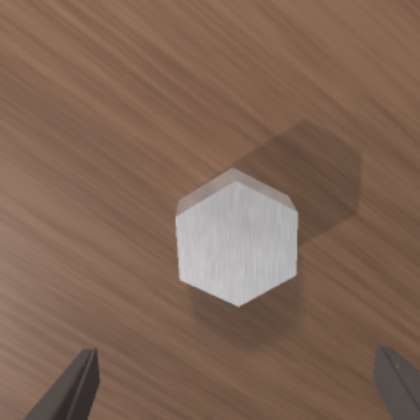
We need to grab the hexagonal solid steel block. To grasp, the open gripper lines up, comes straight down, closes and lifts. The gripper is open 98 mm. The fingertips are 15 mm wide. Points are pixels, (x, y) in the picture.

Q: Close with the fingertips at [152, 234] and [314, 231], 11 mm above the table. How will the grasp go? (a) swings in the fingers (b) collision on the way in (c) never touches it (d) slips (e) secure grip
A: e
